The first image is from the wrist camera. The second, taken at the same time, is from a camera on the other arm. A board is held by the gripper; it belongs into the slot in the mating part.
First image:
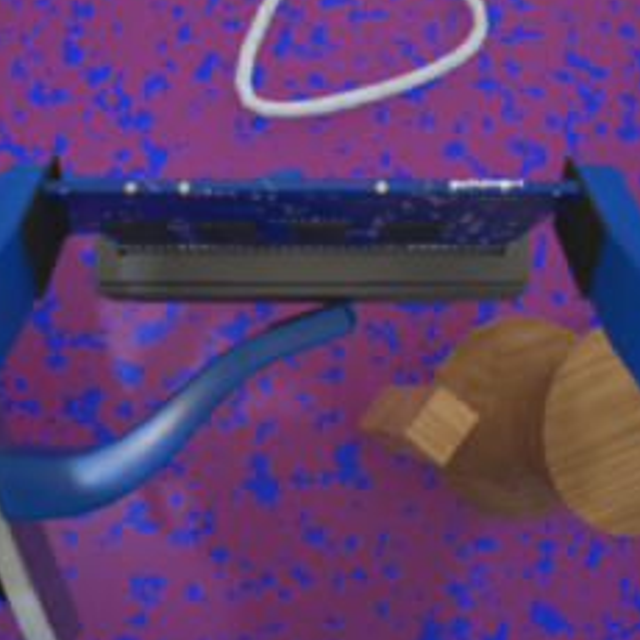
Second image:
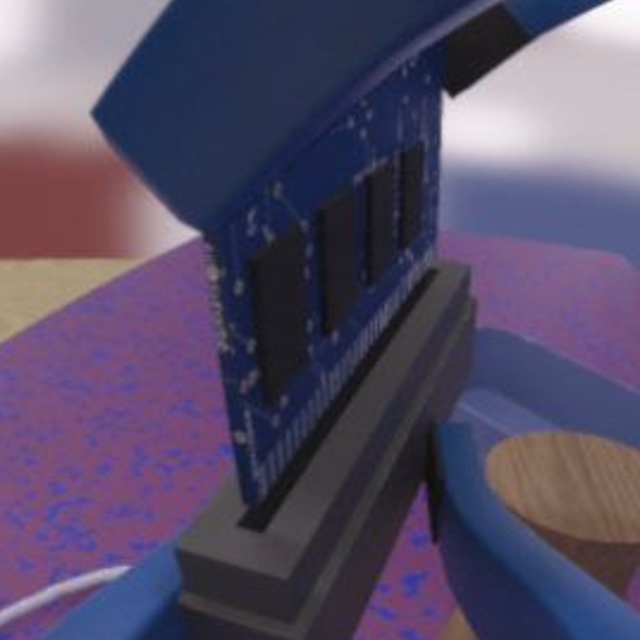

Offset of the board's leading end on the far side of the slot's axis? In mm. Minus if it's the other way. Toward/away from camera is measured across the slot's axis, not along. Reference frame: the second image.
0.0

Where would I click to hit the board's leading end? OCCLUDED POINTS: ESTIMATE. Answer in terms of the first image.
(311, 245)

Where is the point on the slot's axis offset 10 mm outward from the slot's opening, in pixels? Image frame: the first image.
(311, 237)

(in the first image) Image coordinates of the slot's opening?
(311, 247)

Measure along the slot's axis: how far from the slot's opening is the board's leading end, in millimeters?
2.3 mm

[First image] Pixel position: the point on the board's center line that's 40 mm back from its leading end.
(311, 189)

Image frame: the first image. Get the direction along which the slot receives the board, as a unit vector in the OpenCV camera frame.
[-0.05, 0.20, 0.98]

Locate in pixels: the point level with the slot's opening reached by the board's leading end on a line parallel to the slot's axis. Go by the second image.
(367, 358)

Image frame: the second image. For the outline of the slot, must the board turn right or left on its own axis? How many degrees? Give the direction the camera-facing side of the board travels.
0°

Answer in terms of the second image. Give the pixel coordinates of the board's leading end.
(367, 344)

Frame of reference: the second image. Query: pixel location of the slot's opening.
(367, 358)

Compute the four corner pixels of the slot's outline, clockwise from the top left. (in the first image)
(119, 238), (504, 238), (505, 255), (118, 255)

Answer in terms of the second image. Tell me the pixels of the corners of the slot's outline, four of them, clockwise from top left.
(424, 266), (441, 269), (263, 534), (234, 526)

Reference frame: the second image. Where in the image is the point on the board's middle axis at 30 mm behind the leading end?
(366, 124)

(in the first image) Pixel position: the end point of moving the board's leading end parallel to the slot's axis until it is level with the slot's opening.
(311, 247)

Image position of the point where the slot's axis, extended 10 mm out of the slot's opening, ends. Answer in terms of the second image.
(367, 293)
